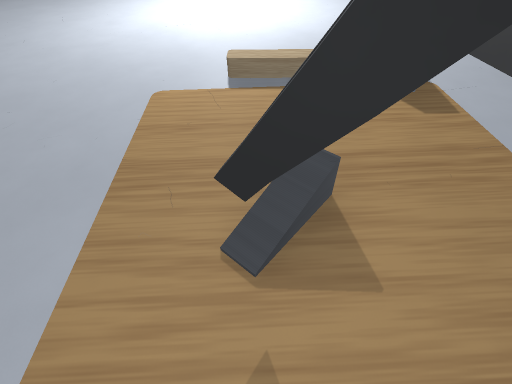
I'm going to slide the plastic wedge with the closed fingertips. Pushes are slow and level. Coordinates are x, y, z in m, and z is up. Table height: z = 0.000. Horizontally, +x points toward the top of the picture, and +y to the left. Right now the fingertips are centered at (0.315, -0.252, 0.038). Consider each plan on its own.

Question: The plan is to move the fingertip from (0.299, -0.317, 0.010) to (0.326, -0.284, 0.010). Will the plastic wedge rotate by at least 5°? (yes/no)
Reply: yes

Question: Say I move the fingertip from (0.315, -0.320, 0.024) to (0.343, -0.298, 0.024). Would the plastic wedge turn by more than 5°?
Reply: Yes

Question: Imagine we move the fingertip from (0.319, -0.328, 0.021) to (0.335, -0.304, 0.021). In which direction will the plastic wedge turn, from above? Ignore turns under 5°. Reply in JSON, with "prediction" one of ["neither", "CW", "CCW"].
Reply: {"prediction": "CCW"}

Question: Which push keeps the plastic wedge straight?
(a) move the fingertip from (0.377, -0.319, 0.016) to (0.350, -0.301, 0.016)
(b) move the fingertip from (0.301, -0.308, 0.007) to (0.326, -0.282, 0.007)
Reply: (a)

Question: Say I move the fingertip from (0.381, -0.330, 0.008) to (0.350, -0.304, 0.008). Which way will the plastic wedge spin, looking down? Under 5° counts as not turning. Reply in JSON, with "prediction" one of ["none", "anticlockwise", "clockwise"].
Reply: {"prediction": "none"}

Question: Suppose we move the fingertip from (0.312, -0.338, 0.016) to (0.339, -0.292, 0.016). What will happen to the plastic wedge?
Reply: It slides, and turns counterclockwise by about 25° (seen from above).

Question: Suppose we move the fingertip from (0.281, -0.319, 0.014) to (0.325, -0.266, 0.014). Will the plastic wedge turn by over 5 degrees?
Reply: Yes.

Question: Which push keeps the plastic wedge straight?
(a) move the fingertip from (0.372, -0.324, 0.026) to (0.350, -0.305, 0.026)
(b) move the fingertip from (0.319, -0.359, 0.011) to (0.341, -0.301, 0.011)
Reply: (a)

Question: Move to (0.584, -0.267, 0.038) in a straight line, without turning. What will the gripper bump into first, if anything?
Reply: Nothing

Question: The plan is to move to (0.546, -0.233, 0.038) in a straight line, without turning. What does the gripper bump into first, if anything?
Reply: Nothing

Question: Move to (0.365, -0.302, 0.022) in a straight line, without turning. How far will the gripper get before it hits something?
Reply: About 0.034 m
